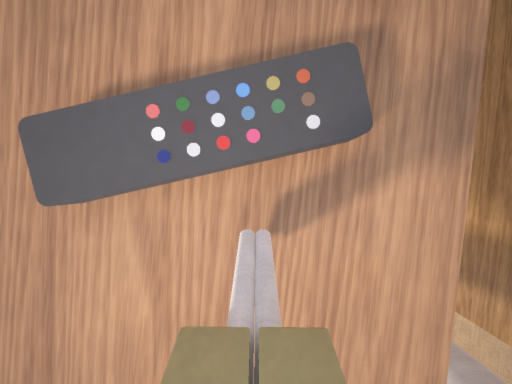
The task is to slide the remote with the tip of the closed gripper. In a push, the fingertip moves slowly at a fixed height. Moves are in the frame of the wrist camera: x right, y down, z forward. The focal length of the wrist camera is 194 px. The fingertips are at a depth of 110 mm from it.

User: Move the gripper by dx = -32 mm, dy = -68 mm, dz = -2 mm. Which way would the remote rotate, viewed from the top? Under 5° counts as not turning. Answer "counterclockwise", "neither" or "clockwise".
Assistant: neither

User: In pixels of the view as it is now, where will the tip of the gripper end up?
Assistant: [196, 123]

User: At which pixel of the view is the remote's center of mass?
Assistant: [201, 130]

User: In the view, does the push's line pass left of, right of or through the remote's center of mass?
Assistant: Through it
